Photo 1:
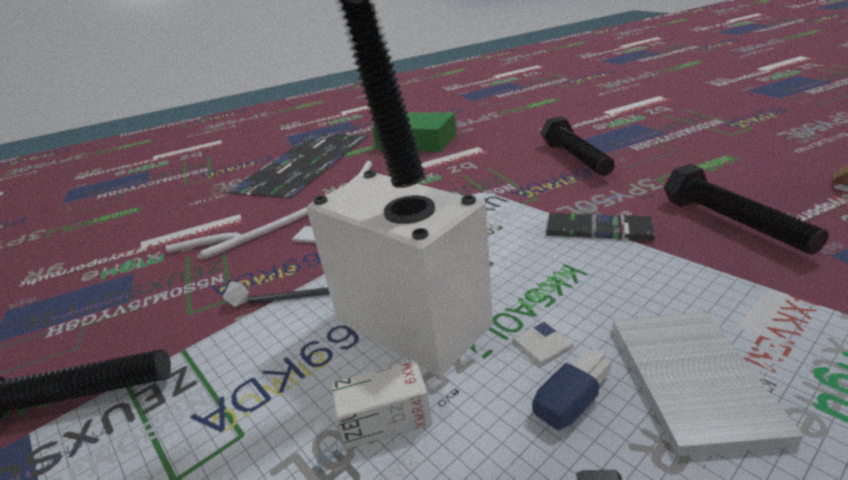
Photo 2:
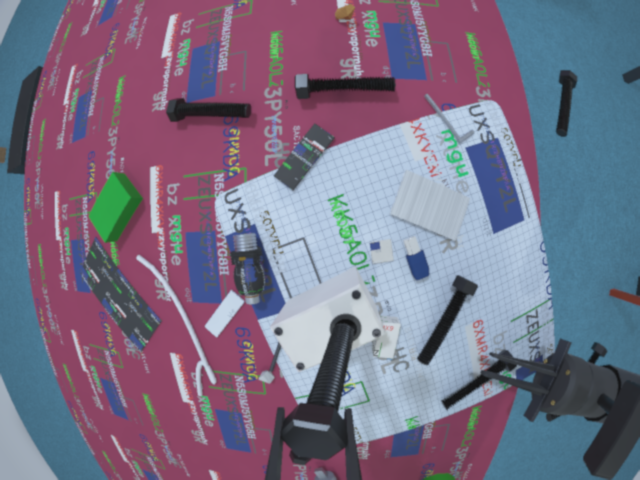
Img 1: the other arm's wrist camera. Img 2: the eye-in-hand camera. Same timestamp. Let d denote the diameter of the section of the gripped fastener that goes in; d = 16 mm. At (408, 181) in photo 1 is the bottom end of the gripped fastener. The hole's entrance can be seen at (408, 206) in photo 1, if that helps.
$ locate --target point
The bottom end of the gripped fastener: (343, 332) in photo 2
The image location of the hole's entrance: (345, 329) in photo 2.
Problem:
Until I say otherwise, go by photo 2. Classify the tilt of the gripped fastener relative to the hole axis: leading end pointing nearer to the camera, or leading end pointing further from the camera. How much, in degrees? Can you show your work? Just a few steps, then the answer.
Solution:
If it were straight, the gripped fastener would be seen about 24° from end-on
It's seen about 31° from end-on
Its back end leans 31 - 24 = 7° further from the camera, so its leading end points nearer to the camera
Final answer: Nearer, 7°

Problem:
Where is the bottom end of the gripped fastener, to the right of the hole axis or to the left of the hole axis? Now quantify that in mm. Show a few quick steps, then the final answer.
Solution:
Leading end at (343, 332), hole at (345, 329)
Gap along the axis ≈ 11.2 mm
Pushed straight in, it lands at (343, 326)
Its miss has a component of 2.3 px to the left
Scale that way ≈ 1.38 px/mm
Offset = 2.3 / 1.38 = 1.7 mm
Final answer: Left, 1.7 mm

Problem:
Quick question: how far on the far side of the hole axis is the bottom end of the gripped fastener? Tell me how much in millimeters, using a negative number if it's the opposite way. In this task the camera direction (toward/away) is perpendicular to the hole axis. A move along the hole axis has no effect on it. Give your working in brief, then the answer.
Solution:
Photo 2: leading end at (343, 332), hole at (345, 329)
Photo 1: leading end at (408, 181), hole at (408, 206)
Let g be the gap along the axis, d the offset away from photo 2's camera, and s the offset to the right in photo 2
s ≈ -1.6 mm
In photo 2 it looks 2.4 mm out along the axis: 0.39 g + 0.92 d + 0.01 s = 2.4
In photo 1 it looks 11.0 mm out along the axis: 0.89 g - 0.13 d - 0.43 s = 11.0
Solving: g = 11.3 mm, d = -2.2 mm
Final answer: -2.2

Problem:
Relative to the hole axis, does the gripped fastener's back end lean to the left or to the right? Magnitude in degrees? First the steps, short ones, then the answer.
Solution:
Leading end at (343, 332)
50 mm back along its center line: (330, 378)
If it were straight, that would be at (342, 370)
The difference has a component of 11.4 px to the left
At about 1.91 px/mm, that's 11.4 / 1.91 = 6.0 mm
Its back end leans asin(6.0 / 50) = 7° that way, so its leading end points to the right
Final answer: Left, 7°
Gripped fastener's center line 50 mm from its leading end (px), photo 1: (374, 65)
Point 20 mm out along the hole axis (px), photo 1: (402, 165)
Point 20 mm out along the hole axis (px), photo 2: (345, 341)
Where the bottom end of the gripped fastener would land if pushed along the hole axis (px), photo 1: (412, 203)

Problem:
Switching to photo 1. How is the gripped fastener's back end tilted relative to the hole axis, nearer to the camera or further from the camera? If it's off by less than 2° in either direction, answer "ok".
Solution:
Further

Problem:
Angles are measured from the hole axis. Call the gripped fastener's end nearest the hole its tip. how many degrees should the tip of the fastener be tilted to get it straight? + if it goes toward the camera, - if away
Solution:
-5°
